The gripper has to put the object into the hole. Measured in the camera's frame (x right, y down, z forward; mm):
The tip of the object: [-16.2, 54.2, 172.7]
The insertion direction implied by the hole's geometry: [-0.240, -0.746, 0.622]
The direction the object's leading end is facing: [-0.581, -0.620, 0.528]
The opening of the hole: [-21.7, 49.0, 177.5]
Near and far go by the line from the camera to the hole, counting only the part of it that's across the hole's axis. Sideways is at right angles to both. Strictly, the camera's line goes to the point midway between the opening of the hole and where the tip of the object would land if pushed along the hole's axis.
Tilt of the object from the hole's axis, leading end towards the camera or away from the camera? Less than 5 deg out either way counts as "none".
none
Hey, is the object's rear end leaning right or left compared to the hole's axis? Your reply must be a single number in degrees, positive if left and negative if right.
-22
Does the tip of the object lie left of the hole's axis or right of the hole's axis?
right
